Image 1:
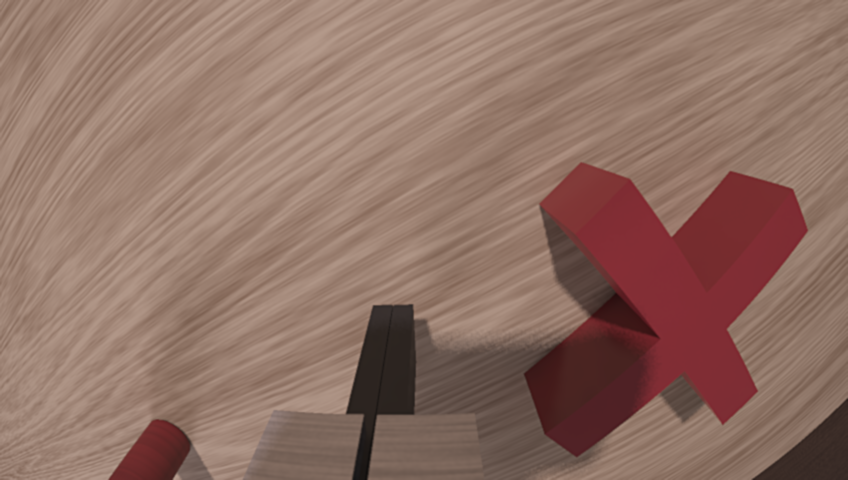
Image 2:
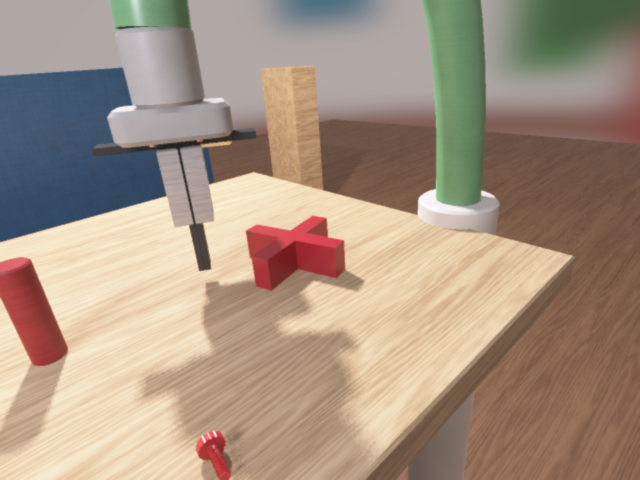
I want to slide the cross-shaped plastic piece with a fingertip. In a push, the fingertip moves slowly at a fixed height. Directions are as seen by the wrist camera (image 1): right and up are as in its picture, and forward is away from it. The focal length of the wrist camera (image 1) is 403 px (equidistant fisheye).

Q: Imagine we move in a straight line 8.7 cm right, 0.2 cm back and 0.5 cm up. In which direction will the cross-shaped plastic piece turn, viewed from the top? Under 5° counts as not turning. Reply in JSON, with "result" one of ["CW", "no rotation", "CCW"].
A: {"result": "no rotation"}

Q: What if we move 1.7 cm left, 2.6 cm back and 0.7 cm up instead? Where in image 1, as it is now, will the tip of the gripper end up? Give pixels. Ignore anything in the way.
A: (306, 329)

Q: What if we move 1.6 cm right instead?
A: (453, 333)
